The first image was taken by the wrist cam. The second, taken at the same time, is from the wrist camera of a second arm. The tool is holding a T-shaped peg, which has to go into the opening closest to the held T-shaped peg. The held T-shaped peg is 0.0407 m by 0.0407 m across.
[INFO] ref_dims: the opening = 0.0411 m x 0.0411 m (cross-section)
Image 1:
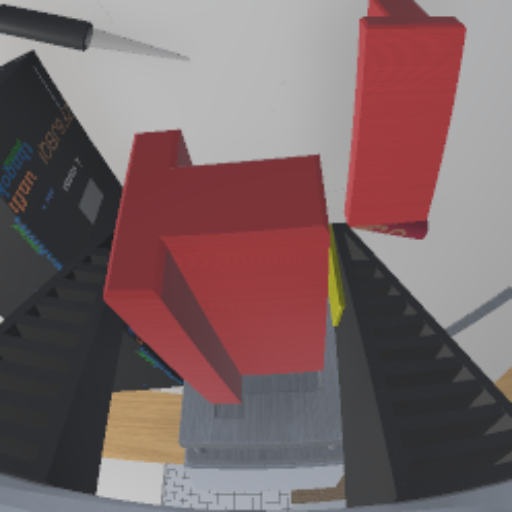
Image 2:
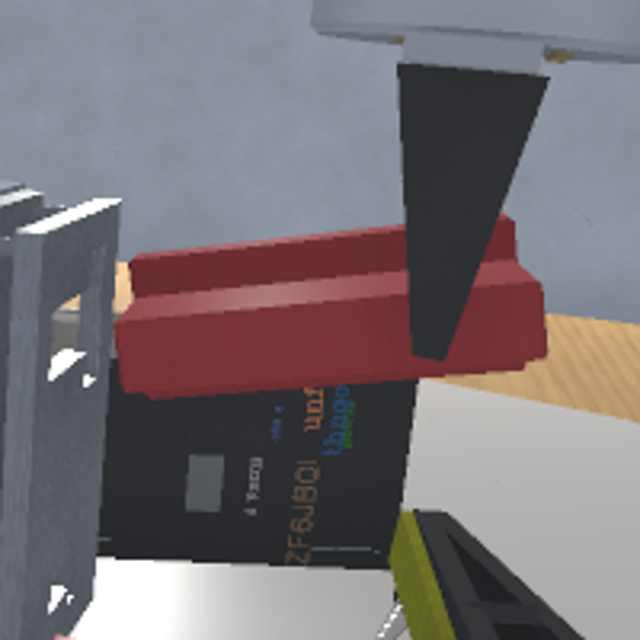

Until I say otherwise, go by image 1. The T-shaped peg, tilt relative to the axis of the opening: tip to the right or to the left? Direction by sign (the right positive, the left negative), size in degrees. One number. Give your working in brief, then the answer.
Tip at [267, 351]
50 mm back along its center line: [250, 302]
If it were straight, that would be at [268, 270]
The difference has a component of 16.5 px to the left
At about 3.47 px/mm, that's 16.5 / 3.47 = 4.8 mm
Its tail end leans asin(4.8 / 50) = 6° that way, so its tip points to the right
Answer: 6
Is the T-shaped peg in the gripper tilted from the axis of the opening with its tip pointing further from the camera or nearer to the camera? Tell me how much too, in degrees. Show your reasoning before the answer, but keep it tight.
Tip at [267, 351]
50 mm back along its center line: [250, 302]
If it were straight, that would be at [268, 270]
The difference has a component of 29.7 px nearer to the camera
At about 2.71 px/mm, that's 29.7 / 2.71 = 11.0 mm
Its tail end leans asin(11.0 / 50) = 13° that way, so its tip points further from the camera
Answer: Further, 13 deg
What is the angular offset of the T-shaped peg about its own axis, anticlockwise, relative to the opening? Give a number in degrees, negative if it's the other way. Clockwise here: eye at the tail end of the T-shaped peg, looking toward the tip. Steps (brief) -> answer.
Across its tip, its midline runs from [216, 353] to [318, 348]
Matched to the opening, that would run from [216, 353] to [318, 347]
So it's rolled about 1° clockwise
Answer: -1
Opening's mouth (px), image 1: [268, 370]
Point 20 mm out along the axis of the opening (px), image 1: [269, 346]
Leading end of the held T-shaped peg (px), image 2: [130, 338]
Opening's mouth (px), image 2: [78, 329]
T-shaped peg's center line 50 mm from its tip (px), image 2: [315, 321]
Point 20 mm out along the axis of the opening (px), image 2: [147, 339]
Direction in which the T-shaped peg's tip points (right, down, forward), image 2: [-0.97, 0.11, 0.23]
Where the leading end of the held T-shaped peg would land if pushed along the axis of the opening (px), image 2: [79, 330]
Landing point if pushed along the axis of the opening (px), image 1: [266, 368]
